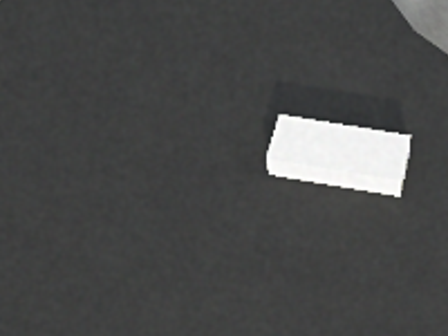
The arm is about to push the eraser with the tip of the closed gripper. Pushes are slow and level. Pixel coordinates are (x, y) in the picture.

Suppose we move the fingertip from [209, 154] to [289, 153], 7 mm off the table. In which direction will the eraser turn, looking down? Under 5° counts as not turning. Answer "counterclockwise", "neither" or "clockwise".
neither
